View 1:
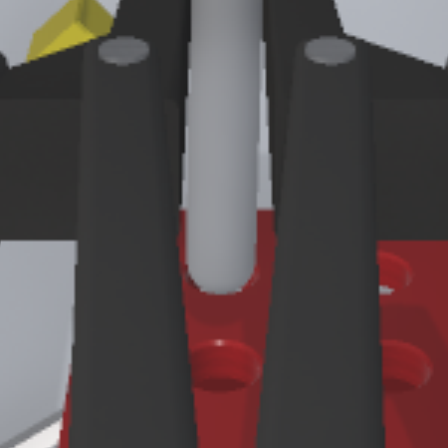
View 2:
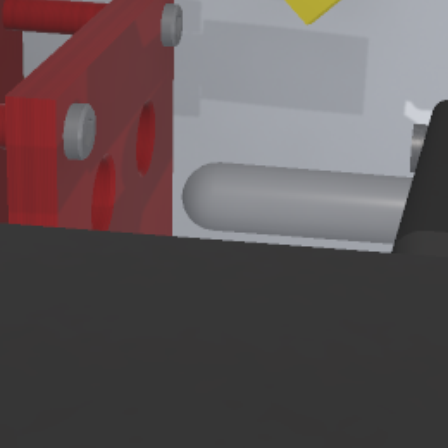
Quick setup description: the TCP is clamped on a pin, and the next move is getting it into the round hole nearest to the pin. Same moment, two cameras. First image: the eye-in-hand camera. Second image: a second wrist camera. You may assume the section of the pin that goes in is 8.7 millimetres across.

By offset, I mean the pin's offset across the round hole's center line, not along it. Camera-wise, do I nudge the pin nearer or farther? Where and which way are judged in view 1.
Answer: nearer

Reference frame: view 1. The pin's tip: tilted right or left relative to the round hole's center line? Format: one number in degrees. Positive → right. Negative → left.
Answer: -1

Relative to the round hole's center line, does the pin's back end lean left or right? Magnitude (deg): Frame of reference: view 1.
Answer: right, 1°

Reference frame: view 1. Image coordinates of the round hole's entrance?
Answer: (220, 365)

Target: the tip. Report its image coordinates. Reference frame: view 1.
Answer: (220, 288)

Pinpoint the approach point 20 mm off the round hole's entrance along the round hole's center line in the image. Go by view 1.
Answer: (219, 224)

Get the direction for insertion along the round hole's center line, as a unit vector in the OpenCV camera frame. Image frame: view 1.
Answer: [0.00, 0.95, 0.31]

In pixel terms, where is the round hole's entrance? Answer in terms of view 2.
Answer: (103, 197)

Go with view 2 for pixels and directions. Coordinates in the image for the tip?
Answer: (183, 193)

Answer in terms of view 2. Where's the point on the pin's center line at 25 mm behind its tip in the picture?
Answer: (380, 209)

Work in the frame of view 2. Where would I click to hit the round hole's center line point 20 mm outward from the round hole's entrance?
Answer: (265, 208)

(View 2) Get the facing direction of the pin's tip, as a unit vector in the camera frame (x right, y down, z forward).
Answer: [-0.99, -0.09, -0.08]

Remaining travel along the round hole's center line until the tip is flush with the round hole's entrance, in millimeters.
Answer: 9 mm

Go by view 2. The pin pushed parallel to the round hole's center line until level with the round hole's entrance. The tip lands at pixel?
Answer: (110, 188)

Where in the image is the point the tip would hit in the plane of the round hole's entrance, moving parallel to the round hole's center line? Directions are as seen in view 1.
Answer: (220, 351)

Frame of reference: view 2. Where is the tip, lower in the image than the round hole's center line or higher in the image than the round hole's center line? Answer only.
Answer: higher

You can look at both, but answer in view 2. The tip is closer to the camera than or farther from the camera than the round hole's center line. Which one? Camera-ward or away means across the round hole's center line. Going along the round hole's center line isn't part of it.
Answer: farther

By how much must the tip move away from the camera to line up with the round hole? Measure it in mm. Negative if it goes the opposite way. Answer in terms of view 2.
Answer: -3

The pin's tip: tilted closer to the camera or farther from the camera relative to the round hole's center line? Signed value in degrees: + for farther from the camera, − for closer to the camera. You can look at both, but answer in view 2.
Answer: -2
